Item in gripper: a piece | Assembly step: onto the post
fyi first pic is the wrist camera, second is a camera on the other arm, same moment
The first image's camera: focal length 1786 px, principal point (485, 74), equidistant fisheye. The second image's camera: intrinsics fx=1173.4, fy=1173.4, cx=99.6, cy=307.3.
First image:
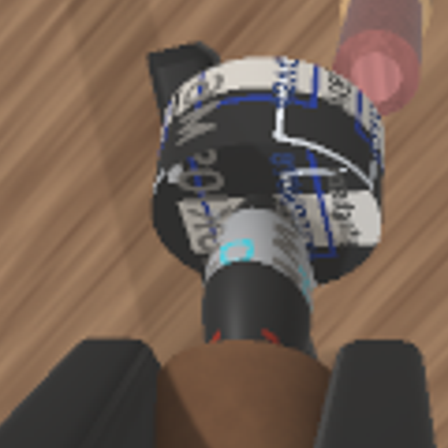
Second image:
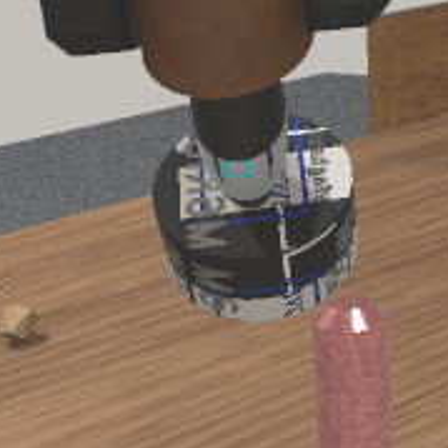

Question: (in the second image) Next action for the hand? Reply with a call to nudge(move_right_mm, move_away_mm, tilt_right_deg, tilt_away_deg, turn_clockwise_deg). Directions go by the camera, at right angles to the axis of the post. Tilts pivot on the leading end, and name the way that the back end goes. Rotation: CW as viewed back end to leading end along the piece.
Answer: nudge(9.4, 2.9, 3, 33, 0)
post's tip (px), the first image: (375, 77)
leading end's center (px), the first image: (274, 133)
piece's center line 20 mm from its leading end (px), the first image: (257, 306)
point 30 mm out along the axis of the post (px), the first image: (363, 162)
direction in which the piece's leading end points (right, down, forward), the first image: [-0.01, -0.72, 0.70]
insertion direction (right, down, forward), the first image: [-0.03, -0.22, 0.97]
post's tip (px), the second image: (349, 302)
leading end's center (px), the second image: (261, 248)
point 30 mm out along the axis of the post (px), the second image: (339, 32)
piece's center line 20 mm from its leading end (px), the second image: (239, 114)
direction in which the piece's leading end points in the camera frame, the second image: [0.21, 0.61, 0.76]
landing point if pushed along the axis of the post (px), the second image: (265, 315)
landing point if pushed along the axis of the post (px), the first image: (281, 112)
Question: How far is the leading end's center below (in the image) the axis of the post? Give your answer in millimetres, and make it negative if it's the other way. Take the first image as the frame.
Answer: 3
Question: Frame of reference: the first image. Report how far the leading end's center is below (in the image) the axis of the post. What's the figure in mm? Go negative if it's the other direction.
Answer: 3
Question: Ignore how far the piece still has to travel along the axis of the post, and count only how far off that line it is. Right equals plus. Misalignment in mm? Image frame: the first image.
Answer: -9 mm
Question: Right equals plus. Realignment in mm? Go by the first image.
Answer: 9 mm
